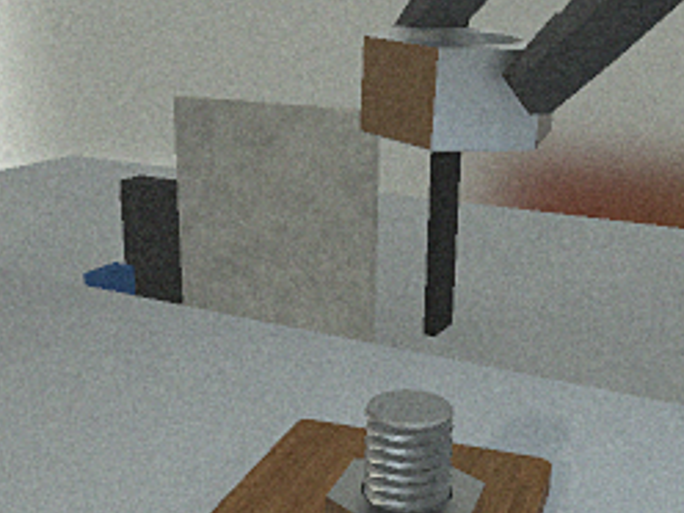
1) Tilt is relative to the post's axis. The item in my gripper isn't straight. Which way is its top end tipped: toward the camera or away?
Toward the camera.
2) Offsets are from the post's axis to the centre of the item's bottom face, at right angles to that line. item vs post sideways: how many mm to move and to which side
8.4 mm, left
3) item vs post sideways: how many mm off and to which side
8.4 mm, right
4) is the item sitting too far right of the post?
yes
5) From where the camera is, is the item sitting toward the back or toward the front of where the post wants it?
front
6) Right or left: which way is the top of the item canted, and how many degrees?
Right, 2 degrees
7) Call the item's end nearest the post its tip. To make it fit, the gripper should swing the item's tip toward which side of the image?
Right
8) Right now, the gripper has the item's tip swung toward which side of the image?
Left
